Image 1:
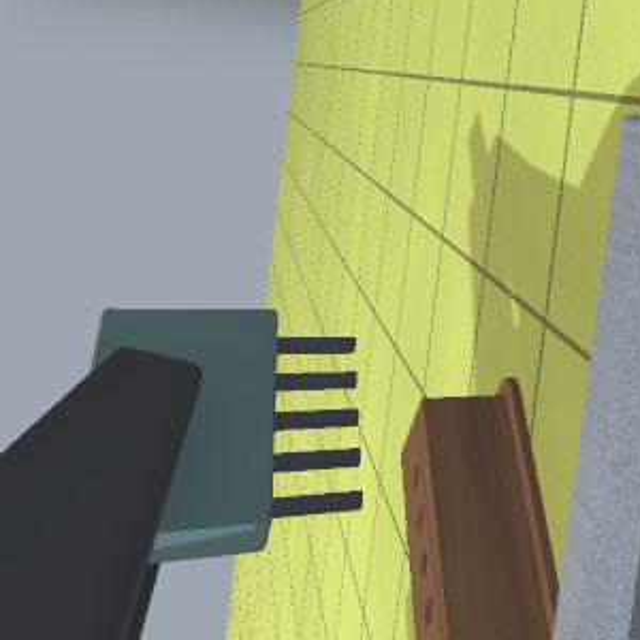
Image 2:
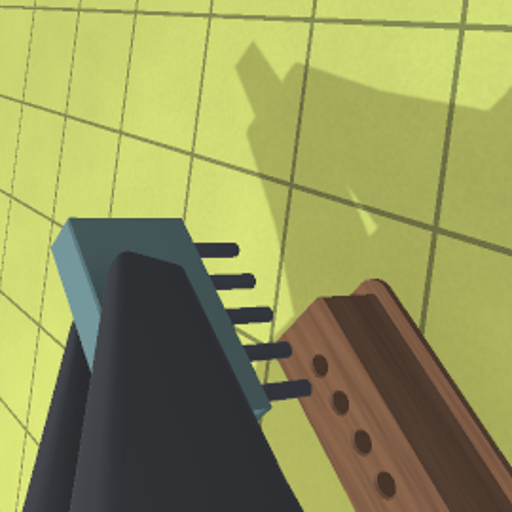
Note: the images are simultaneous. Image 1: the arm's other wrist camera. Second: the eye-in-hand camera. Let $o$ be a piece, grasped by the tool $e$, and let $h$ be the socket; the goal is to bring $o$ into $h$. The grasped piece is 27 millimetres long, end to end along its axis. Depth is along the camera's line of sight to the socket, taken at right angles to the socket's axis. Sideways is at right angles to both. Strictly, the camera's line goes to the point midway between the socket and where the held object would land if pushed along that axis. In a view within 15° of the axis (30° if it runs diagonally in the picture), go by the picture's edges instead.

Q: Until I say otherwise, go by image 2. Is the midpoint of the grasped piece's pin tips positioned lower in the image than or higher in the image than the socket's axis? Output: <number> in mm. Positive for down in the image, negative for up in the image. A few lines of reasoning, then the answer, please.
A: Leading end at x=268, y=314, socket at x=361, y=441
Gap along the axis ≈ 6.7 mm
Pushed straight in, it lands at x=305, y=311
Its miss has a component of 135.8 px up in the image
Scale that way ≈ 8.5 px/mm
Offset = 135.8 / 8.5 = 16.0 mm
So: -16.0
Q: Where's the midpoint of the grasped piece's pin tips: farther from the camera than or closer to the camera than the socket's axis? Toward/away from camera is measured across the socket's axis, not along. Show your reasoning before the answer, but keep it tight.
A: Image 2: leading end at x=268, y=314, socket at x=361, y=441
Image 1: leading end at x=357, y=417, socket at x=423, y=560
Let g be the gap along the axis, d the offset away from image 2's camera, and s the offset downward in image 2
s ≈ -16.0 mm
In image 2 it looks 6.8 mm out along the axis: 0.7 g + 0.71 d + 0.07 s = 6.8
In image 1 it looks 7.5 mm out along the axis: 0.97 g + 0.23 d = 7.5
Solving: g = 6.6 mm, d = 4.6 mm
So: farther
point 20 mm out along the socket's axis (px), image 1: x=217, y=586
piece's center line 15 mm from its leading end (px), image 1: x=213, y=424
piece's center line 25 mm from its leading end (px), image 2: x=104, y=324
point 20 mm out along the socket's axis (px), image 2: x=233, y=464
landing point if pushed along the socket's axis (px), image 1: x=416, y=414
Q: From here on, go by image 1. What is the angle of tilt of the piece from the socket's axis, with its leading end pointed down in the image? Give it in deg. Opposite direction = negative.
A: 0
